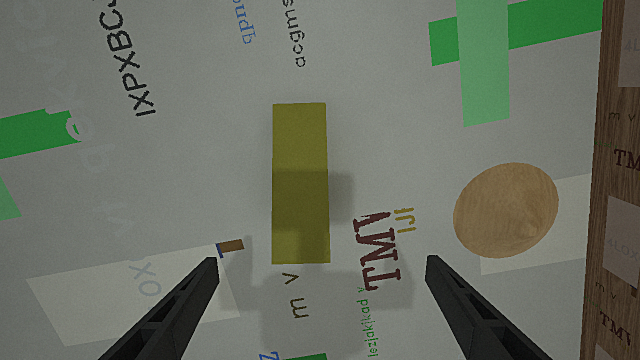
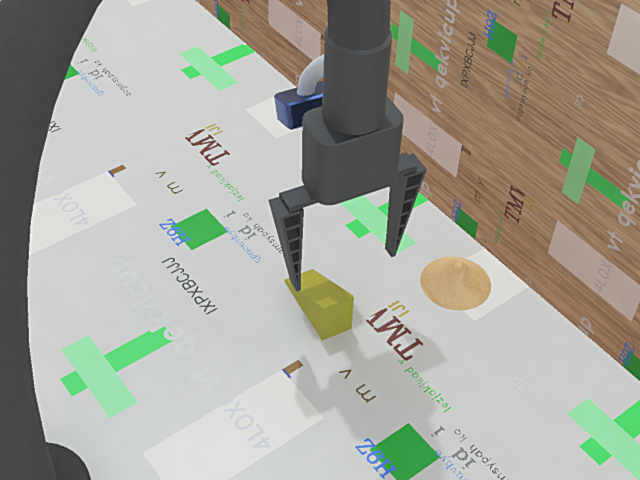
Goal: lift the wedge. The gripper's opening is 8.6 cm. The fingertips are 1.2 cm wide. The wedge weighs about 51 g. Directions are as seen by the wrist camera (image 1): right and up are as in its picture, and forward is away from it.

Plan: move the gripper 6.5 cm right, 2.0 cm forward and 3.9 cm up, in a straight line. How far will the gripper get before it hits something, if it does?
All the way
